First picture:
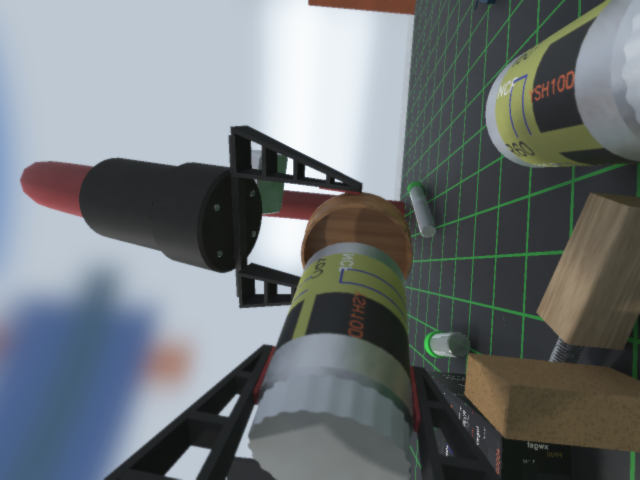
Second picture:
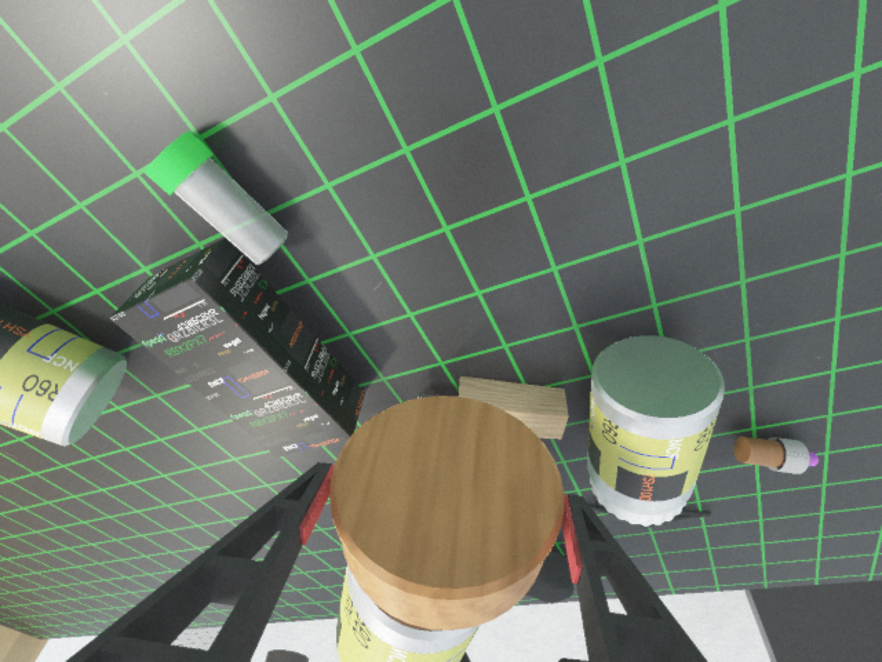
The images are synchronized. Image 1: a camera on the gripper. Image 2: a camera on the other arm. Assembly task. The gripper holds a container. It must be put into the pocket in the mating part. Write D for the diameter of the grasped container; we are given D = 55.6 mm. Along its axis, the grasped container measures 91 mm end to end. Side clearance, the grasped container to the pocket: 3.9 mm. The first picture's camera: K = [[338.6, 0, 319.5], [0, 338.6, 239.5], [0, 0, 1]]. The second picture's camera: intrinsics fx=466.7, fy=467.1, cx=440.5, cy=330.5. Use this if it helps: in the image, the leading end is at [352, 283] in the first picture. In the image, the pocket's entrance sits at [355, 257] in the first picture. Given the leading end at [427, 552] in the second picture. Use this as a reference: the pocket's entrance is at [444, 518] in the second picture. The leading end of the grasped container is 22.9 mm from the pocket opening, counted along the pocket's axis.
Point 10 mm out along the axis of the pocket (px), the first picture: [354, 265]
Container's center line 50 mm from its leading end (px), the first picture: [341, 357]
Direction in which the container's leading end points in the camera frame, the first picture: [0.17, -0.51, 0.84]
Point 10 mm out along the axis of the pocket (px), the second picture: [443, 534]
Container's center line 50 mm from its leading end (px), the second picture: [405, 614]
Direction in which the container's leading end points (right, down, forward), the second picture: [0.21, -0.80, -0.57]
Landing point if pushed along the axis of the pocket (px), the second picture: [429, 517]
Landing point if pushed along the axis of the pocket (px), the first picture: [354, 265]
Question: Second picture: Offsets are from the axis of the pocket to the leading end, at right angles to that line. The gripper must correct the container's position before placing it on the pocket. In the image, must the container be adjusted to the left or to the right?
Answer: To the right
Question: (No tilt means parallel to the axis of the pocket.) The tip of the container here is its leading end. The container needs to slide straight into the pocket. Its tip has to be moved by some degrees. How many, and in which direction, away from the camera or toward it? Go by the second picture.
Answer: 2 degrees, toward the camera.
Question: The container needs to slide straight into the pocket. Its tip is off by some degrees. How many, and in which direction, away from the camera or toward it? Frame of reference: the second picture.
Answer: 2 degrees, away from the camera.
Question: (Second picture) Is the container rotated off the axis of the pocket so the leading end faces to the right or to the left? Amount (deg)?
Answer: Right, 10 degrees
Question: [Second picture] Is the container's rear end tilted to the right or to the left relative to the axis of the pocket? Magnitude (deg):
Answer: Left, 10 degrees
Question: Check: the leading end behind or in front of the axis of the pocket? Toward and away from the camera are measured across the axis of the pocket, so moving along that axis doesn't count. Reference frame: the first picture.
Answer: Behind
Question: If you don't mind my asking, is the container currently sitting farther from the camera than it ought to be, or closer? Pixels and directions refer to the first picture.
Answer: farther
